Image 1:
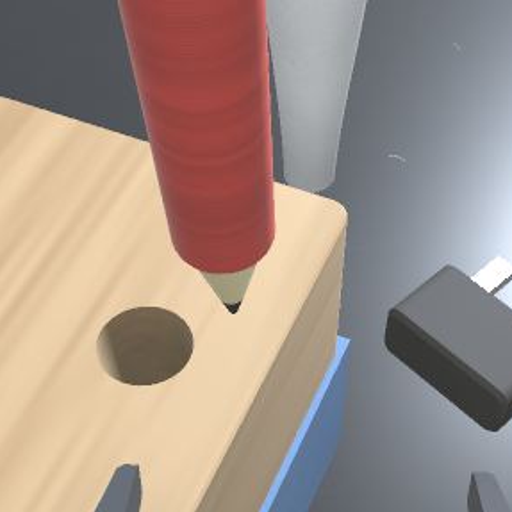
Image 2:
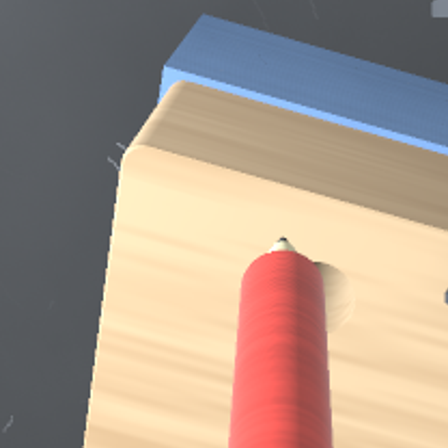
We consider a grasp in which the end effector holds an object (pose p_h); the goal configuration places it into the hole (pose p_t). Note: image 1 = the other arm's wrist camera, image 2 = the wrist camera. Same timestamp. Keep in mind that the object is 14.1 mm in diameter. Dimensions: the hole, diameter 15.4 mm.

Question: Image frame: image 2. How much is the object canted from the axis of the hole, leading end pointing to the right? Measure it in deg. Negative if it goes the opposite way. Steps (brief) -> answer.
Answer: Leading end at x=283, y=240
50 mm back along its center line: x=281, y=382
If it were straight, that would be at x=239, y=381
The difference has a component of 41.0 px to the right
At about 6.82 px/mm, that's 41.0 / 6.82 = 6.0 mm
Its back end leans asin(6.0 / 50) = 7° that way, so its leading end points to the left
Answer: -7
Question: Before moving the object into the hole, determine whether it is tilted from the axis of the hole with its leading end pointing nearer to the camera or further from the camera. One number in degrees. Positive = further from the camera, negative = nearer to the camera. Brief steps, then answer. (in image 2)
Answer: If it were straight, the object would be seen about 24° from end-on
It's seen about 23° from end-on
Its back end leans 24 - 23 = 1° nearer to the camera, so its leading end points further from the camera
Answer: 1
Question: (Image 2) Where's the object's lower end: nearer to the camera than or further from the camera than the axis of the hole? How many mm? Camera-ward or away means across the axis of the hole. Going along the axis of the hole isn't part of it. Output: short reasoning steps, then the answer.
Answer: Image 2: leading end at x=283, y=240, hole at x=315, y=299
Image 1: leading end at x=233, y=309, hole at x=144, y=345
Let g be the gap along the axis, d the offset away from image 2's camera, and s the offset to the right in image 2
s ≈ -8.7 mm
In image 2 it looks -8.7 mm out along the axis: 0.45 g + 0.89 d + 0.04 s = -8.7
In image 1 it looks 14.5 mm across the axis (right is positive): -0.79 d - 0.61 s = 14.5
Solving: g = 4.5 mm, d = -11.6 mm
Answer: nearer, 11.6 mm
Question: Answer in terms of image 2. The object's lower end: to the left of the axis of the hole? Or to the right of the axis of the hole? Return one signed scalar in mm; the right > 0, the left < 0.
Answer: -8.7
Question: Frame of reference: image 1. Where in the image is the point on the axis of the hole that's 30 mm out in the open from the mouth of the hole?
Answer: x=111, y=202
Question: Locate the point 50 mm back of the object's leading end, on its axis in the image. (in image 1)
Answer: x=198, y=45
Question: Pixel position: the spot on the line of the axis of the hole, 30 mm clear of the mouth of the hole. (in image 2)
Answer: x=296, y=378
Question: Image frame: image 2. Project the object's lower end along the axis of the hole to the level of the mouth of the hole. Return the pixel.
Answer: x=286, y=231
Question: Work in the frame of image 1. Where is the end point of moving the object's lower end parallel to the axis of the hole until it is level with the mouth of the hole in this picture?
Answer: x=234, y=327
